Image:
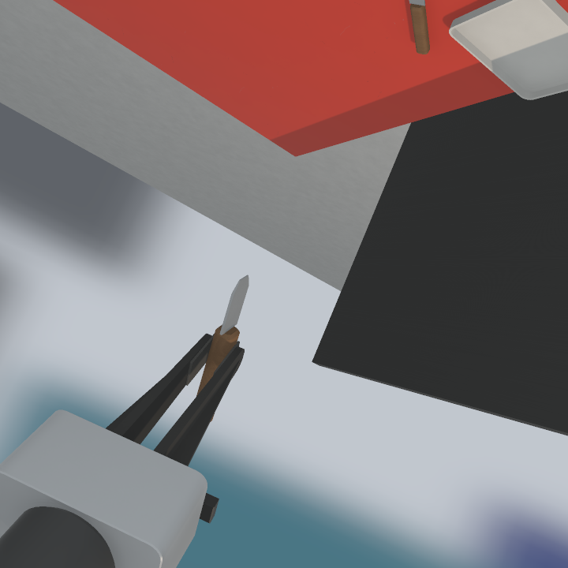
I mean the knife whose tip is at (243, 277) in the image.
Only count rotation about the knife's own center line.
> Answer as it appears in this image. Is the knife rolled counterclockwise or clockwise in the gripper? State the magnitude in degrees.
11 degrees clockwise
